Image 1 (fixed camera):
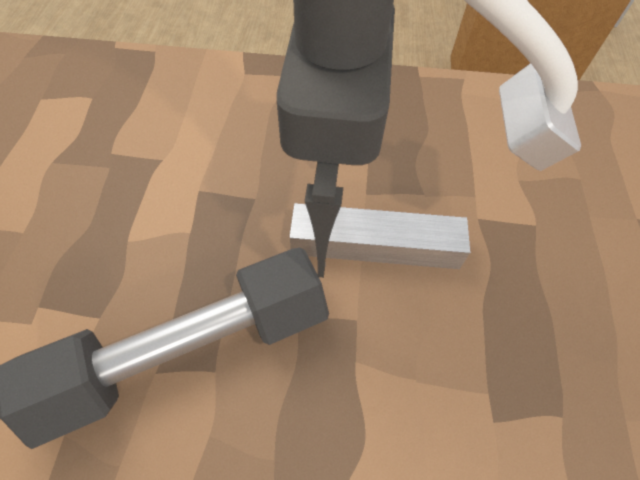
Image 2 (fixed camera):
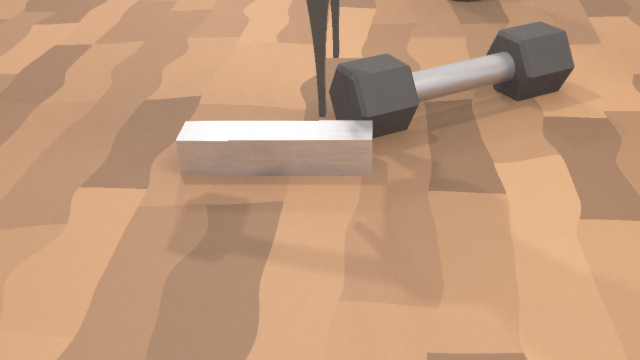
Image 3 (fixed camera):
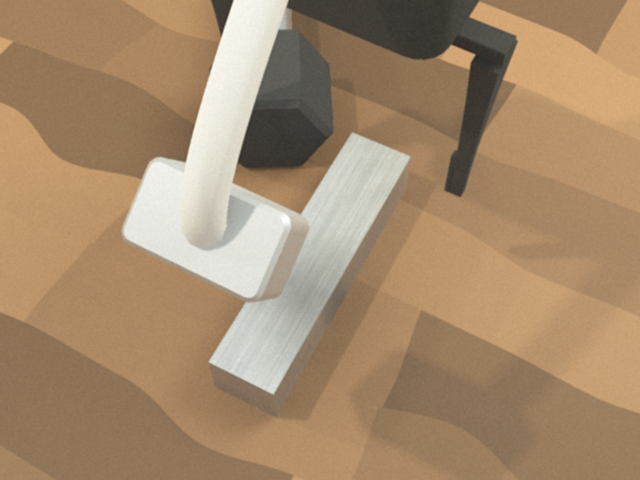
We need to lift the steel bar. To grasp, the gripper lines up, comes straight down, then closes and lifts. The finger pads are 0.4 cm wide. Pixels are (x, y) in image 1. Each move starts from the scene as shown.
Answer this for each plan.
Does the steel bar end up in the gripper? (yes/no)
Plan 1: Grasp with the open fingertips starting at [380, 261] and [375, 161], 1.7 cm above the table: yes
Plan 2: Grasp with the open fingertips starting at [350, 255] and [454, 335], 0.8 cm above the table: no
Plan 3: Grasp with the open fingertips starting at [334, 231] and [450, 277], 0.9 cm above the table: no
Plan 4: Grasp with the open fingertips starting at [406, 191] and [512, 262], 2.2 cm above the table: no
